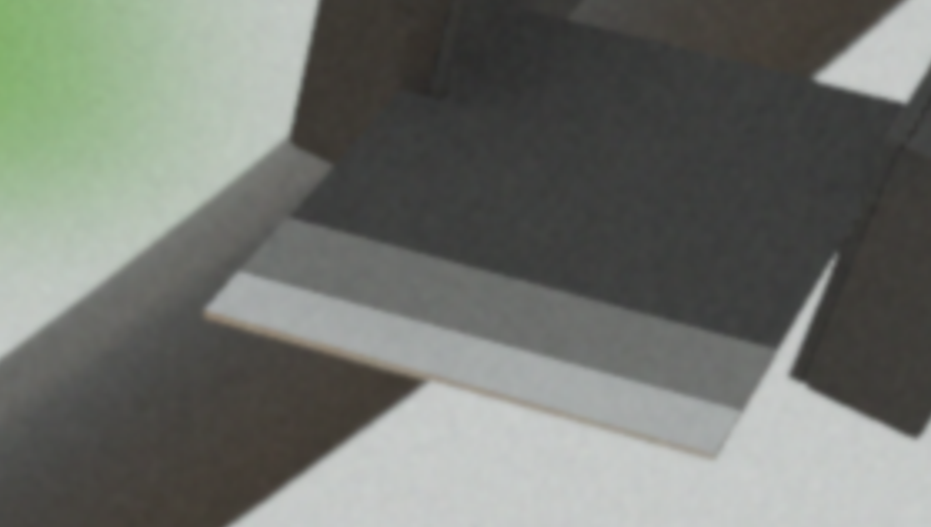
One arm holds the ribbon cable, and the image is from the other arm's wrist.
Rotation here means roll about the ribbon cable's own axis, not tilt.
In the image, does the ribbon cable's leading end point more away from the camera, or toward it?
toward

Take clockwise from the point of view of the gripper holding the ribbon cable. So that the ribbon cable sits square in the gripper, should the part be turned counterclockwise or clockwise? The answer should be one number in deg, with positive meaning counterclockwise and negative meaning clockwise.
+13
